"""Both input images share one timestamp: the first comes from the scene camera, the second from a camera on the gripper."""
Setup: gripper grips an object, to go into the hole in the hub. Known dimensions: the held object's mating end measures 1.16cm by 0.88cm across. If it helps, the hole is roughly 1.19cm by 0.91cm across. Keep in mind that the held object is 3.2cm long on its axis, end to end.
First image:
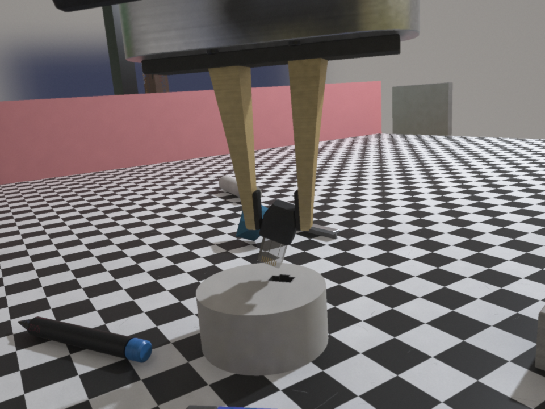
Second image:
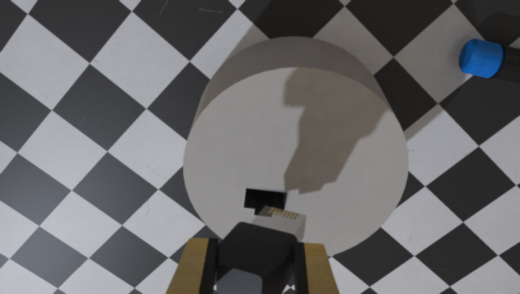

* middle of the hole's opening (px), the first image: (281,279)
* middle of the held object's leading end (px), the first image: (269,261)
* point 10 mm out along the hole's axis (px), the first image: (280,259)
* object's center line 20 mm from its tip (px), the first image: (279,227)
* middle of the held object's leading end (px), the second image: (285,220)
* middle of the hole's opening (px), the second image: (265,200)
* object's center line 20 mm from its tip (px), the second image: (258,257)
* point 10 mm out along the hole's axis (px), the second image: (264,221)
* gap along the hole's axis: 8.8 mm
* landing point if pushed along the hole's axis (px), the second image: (284,202)
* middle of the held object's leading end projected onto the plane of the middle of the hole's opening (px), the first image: (271,278)

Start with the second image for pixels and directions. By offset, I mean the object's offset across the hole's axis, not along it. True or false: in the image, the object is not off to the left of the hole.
True

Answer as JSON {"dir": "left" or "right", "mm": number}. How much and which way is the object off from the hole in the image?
{"dir": "right", "mm": 5.4}

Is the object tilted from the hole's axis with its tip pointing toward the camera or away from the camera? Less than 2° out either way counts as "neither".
away

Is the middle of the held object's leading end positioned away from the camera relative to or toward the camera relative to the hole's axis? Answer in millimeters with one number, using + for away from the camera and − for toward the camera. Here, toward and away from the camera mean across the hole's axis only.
0.8

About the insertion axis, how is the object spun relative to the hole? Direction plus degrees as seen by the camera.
CCW 5°

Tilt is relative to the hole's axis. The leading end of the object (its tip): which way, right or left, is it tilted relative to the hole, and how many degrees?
Right, 19°

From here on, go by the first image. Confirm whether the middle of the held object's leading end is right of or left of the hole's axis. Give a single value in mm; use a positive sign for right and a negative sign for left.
-5.1
